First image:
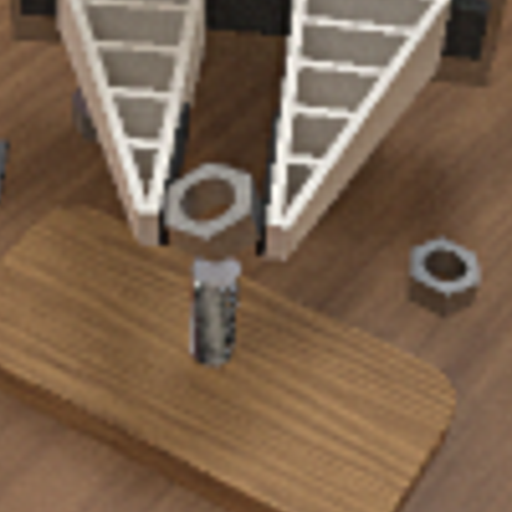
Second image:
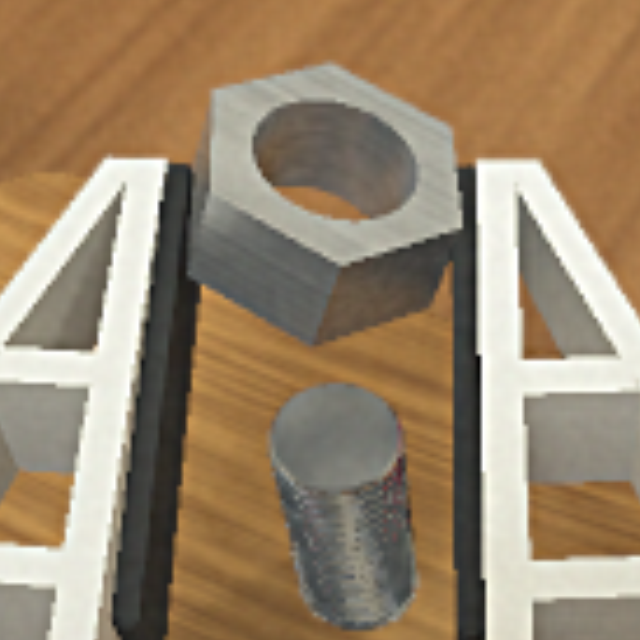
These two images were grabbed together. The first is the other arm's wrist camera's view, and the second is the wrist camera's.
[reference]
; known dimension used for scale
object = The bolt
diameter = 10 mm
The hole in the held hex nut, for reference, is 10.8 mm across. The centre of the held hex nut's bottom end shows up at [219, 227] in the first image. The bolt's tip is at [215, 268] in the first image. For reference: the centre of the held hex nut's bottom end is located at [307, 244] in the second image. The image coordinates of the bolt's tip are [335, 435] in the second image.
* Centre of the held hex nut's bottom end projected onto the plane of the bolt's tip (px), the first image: [216, 287]
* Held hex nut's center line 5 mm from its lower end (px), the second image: [323, 194]
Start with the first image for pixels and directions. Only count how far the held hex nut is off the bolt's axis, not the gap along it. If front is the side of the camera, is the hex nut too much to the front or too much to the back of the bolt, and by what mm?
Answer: Too much to the front, 5.3 mm.
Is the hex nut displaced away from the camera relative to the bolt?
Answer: No
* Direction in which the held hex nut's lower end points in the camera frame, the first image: [0.31, 0.46, 0.83]
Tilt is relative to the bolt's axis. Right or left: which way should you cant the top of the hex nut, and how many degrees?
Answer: Right, 17 degrees
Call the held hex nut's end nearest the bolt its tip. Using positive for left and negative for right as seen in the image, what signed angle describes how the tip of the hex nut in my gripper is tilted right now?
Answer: -17°
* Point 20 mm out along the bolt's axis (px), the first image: [219, 197]
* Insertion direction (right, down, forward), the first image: [0.02, 0.56, 0.83]
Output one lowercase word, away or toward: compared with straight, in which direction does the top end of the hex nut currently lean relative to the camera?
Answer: toward
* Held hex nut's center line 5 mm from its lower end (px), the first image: [213, 211]
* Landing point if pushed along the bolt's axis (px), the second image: [325, 375]
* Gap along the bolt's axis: 17.1 mm
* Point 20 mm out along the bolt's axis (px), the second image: [312, 284]
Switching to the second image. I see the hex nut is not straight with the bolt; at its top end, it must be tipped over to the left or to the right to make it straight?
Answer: It must be tipped to the left.
